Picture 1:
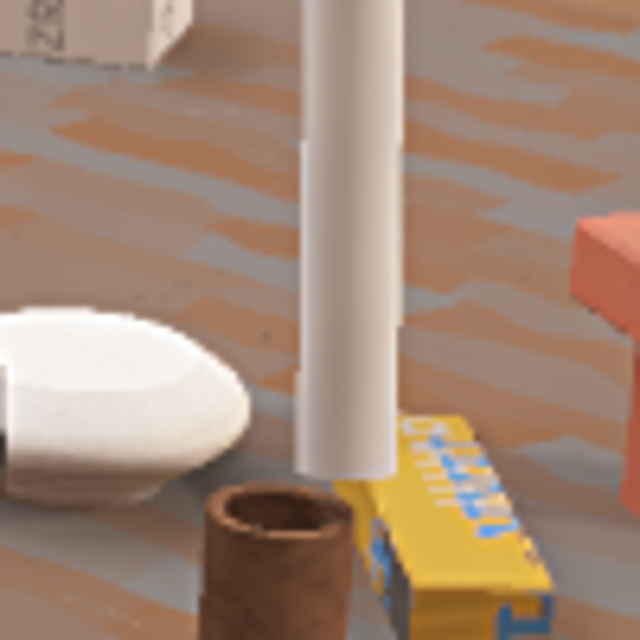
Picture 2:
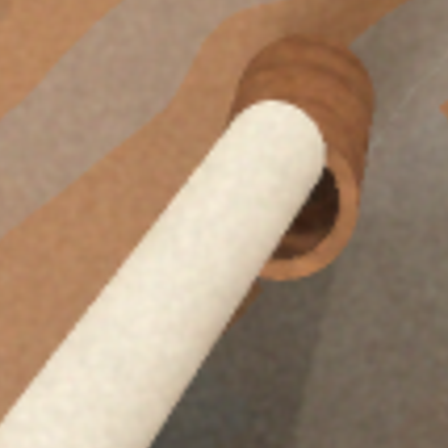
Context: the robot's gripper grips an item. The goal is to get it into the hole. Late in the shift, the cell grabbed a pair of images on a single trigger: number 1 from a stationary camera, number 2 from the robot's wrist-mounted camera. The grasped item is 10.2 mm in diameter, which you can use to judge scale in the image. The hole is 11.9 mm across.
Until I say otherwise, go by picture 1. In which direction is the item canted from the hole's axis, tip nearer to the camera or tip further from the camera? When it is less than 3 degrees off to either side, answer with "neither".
nearer

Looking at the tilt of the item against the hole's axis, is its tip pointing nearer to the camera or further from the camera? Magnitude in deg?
nearer, 8.9 degrees

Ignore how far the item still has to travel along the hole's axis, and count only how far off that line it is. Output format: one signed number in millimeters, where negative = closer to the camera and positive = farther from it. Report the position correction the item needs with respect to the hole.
-2

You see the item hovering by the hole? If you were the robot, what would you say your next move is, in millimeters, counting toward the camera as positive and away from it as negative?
+2 mm
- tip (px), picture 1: x=346, y=471
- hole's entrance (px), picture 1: x=281, y=510
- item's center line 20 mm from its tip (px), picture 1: x=349, y=283
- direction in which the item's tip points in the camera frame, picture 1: [0.01, 0.99, 0.17]
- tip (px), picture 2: x=274, y=151
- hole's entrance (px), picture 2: x=281, y=203
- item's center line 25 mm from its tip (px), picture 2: x=203, y=253
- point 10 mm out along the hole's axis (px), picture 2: x=271, y=241
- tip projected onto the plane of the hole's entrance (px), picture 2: x=278, y=137
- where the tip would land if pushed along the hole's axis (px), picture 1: x=343, y=508

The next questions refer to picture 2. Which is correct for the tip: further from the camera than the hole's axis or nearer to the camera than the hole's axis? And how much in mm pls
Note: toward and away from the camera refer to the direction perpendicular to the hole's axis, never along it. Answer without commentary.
nearer, 7 mm

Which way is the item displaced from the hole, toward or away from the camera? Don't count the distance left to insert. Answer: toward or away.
toward
